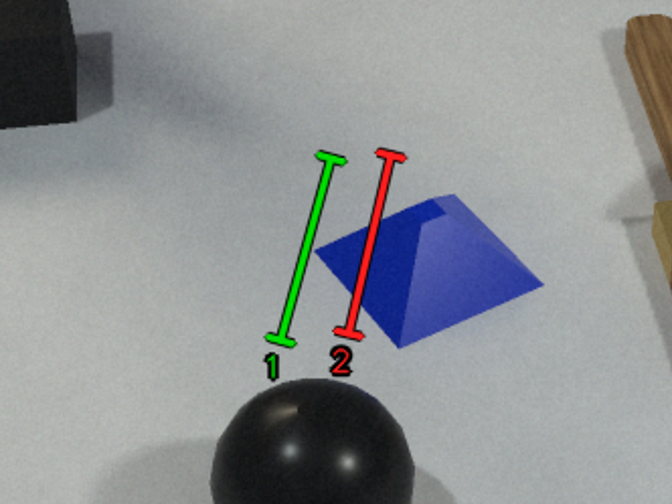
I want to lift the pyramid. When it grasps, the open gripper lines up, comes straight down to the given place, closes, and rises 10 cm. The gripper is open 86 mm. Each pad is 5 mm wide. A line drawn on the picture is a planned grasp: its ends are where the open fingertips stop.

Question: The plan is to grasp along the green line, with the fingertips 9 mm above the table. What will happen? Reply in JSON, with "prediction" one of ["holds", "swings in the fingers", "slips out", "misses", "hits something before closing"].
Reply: {"prediction": "misses"}
